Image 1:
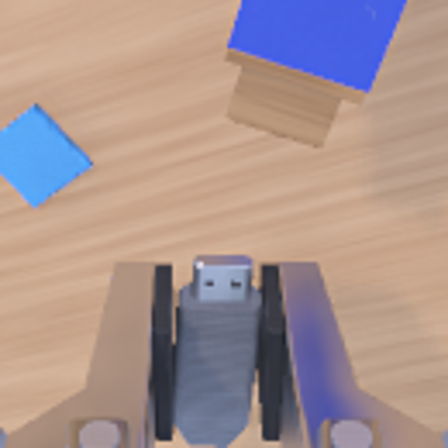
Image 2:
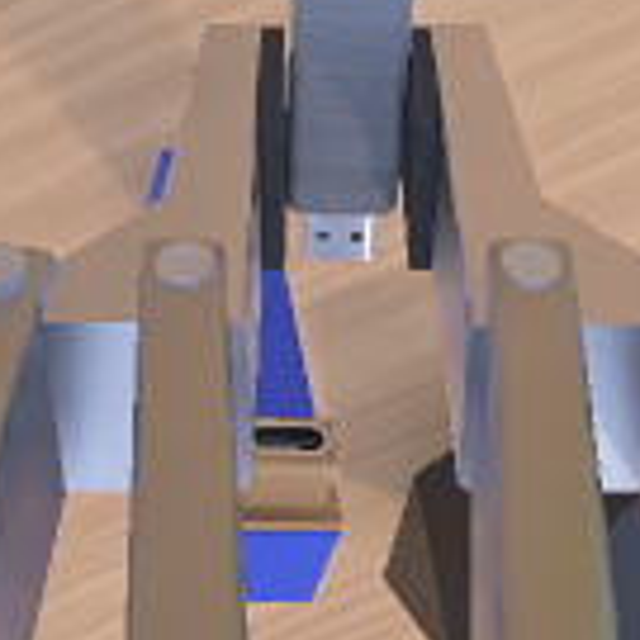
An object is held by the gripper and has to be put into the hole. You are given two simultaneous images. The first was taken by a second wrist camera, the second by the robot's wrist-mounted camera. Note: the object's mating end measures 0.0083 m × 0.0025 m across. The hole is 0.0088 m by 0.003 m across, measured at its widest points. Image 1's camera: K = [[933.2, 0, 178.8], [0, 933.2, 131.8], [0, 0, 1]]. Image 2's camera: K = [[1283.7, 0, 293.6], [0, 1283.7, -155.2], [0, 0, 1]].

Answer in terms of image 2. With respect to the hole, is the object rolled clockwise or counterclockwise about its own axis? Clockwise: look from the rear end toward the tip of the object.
Clockwise

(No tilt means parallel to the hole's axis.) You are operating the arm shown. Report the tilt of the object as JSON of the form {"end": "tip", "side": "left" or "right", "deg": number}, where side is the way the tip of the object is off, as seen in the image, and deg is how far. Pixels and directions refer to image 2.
{"end": "tip", "side": "right", "deg": 14}

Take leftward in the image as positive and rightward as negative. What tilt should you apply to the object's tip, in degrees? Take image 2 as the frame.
14°

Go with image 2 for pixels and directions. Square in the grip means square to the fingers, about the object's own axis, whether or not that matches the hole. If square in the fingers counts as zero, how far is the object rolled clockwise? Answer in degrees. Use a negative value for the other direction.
0

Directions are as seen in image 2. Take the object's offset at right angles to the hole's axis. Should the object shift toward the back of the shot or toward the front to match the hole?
Toward the front

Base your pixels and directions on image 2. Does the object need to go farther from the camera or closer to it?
Closer to the camera, by 4 mm.

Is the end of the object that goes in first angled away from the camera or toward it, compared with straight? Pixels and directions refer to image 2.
toward

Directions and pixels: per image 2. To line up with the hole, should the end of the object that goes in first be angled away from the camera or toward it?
away

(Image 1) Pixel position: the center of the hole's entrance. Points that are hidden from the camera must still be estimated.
(275, 124)

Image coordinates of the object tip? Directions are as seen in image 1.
(223, 259)

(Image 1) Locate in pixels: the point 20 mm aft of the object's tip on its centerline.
(215, 358)

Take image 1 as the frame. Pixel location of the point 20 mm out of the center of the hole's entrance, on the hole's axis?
(228, 254)

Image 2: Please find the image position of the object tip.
(337, 254)

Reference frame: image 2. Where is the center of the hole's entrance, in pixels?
(288, 437)

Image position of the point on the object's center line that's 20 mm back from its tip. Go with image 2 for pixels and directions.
(346, 98)

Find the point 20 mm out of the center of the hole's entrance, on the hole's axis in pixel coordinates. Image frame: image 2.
(334, 316)

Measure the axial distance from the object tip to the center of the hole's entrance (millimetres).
24

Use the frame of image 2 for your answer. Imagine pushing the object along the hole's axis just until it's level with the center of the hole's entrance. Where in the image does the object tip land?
(282, 402)

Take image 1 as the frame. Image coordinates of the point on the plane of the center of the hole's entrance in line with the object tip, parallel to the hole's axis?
(278, 107)
